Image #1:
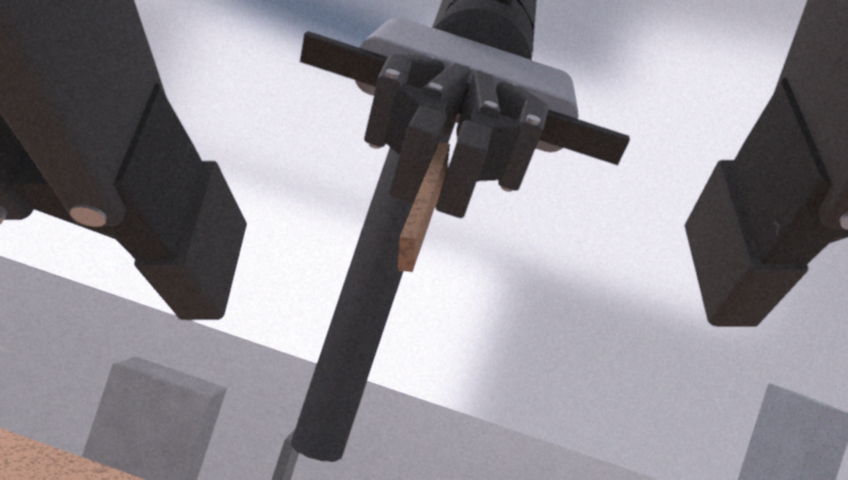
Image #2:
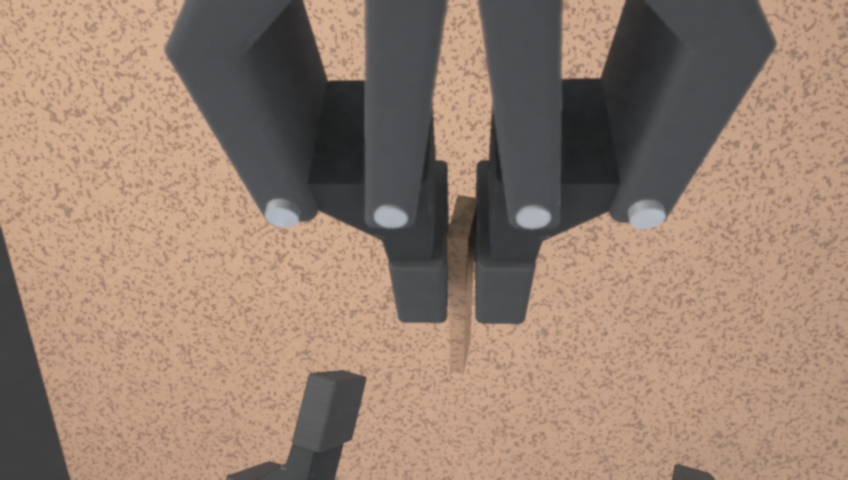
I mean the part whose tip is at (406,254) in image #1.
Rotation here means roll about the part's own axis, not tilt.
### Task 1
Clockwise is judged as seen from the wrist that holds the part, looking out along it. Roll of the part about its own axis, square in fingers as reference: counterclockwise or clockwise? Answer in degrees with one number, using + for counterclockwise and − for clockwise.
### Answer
-11
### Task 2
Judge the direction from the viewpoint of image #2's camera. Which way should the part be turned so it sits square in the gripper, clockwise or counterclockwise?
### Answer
Counterclockwise
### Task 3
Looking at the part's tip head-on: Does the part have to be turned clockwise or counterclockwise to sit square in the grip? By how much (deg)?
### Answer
11° clockwise
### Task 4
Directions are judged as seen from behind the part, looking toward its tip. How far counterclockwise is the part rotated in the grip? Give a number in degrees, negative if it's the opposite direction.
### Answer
-11
